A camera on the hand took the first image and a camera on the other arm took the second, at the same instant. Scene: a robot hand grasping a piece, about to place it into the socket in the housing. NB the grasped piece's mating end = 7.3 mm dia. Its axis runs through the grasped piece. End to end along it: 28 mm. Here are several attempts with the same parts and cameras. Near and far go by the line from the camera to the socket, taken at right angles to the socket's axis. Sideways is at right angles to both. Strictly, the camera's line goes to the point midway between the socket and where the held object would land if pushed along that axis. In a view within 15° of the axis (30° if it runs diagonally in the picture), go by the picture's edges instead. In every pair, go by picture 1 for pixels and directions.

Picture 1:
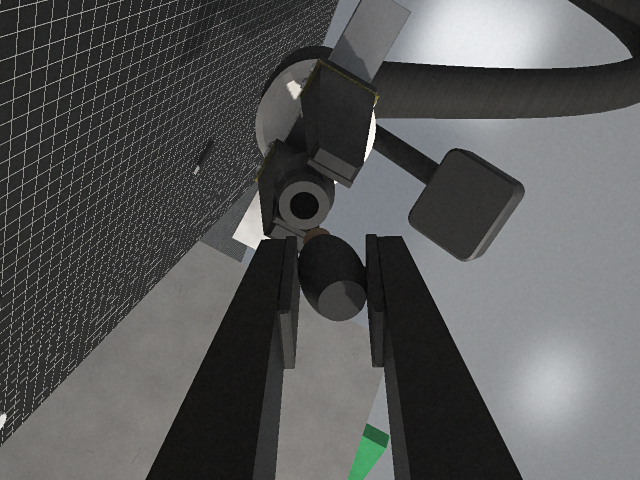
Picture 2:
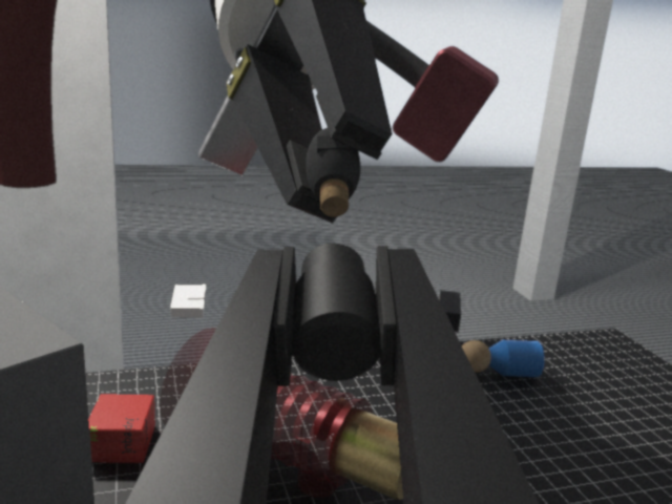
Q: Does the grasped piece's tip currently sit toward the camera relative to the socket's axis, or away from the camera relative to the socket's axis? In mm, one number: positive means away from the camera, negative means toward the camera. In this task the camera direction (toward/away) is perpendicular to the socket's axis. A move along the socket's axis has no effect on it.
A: 0.7

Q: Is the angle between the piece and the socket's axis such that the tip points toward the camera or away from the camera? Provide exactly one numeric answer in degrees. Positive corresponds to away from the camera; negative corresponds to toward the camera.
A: -5
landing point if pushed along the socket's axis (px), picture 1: (319, 209)

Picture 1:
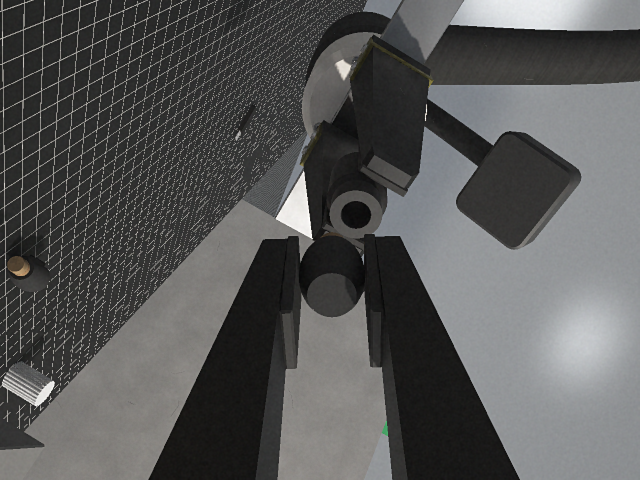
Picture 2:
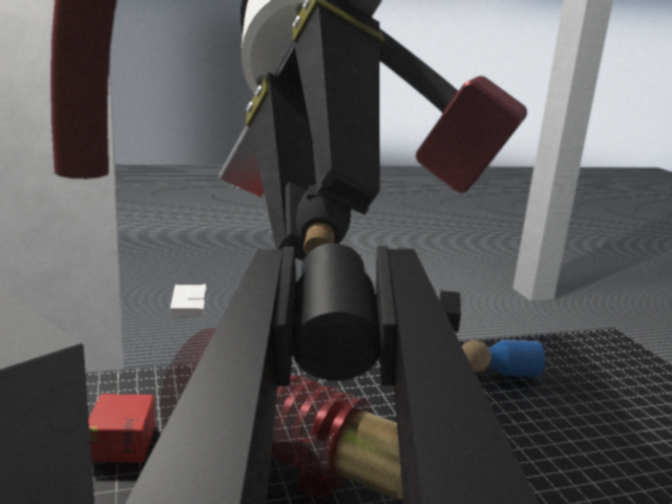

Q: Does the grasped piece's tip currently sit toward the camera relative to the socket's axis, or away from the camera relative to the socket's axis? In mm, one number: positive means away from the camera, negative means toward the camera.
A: 1.3

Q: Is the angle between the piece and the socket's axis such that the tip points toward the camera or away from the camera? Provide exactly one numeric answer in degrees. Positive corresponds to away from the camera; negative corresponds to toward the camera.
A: 5
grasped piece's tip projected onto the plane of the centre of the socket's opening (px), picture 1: (336, 217)

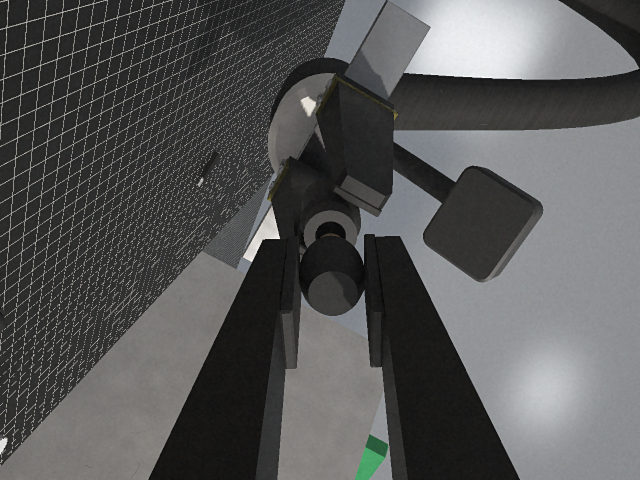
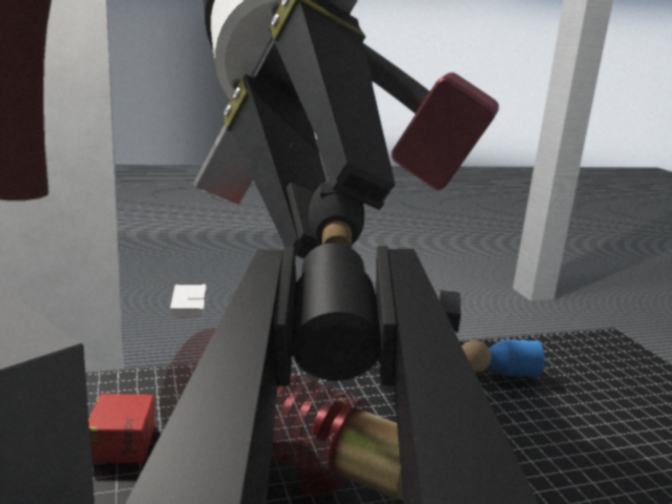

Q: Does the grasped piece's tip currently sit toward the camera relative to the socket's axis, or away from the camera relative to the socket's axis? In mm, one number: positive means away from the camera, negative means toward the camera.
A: -1.5

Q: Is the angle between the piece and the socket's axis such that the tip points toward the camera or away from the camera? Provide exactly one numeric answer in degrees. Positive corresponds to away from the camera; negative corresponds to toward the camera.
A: 1
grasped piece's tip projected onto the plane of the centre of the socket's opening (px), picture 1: (330, 230)

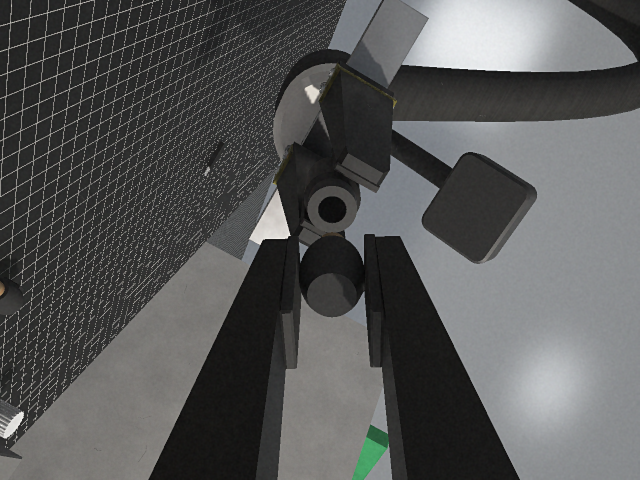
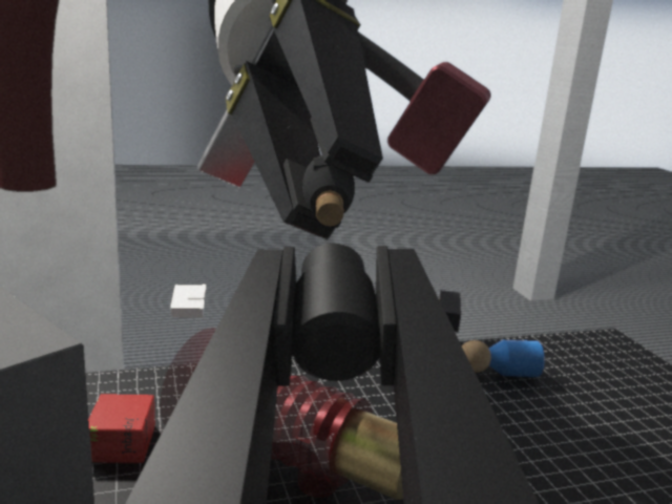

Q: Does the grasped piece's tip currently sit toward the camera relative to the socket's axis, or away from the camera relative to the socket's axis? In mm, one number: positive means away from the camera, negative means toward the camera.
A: 0.0

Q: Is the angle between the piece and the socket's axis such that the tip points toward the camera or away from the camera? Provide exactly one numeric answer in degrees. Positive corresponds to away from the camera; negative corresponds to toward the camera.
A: 0
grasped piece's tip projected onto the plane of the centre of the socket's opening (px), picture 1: (332, 209)

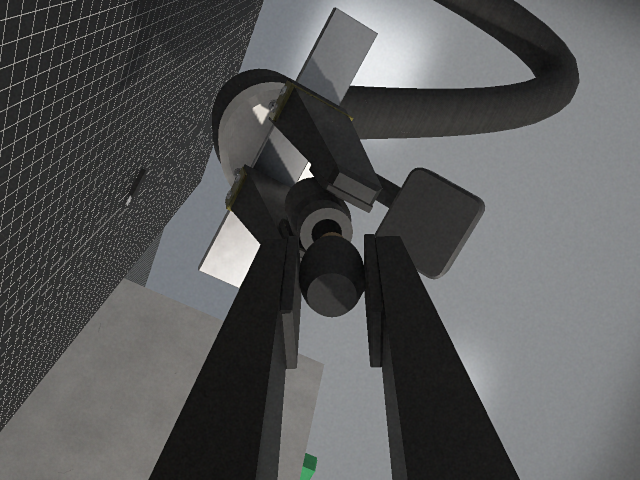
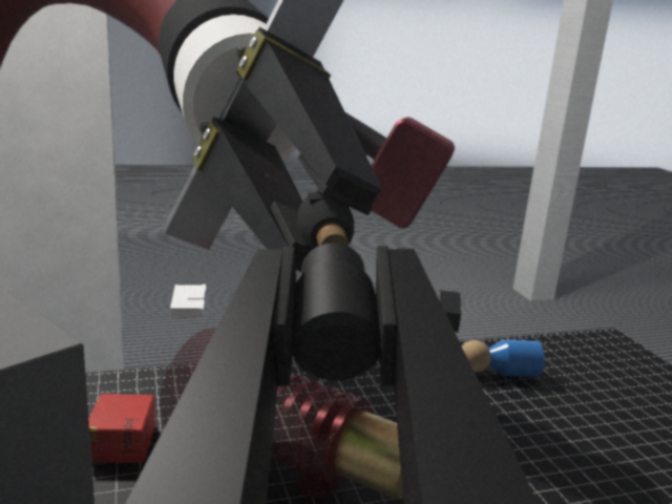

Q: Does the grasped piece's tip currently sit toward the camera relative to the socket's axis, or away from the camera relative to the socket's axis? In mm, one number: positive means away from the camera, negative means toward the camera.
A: -1.3
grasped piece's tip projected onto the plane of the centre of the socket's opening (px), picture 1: (324, 229)

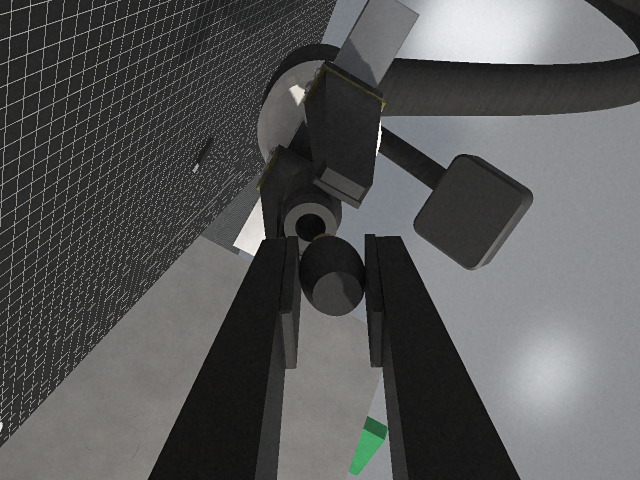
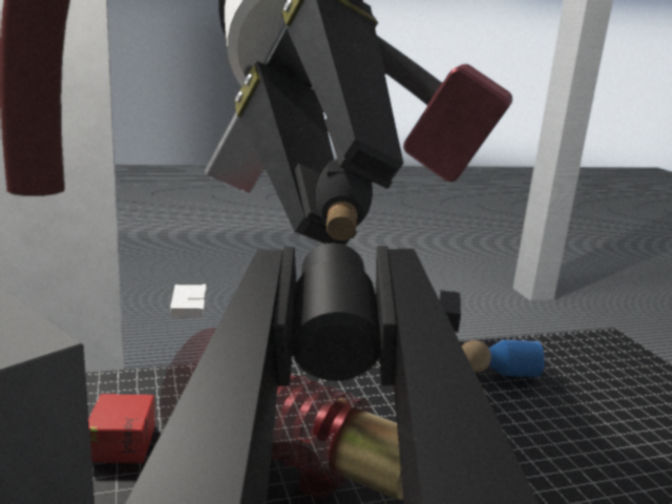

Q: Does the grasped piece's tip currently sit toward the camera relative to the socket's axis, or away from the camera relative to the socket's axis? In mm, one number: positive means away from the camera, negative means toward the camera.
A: -0.6

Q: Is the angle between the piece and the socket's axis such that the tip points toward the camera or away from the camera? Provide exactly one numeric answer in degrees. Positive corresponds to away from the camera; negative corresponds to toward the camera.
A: 3
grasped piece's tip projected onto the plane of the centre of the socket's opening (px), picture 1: (325, 226)
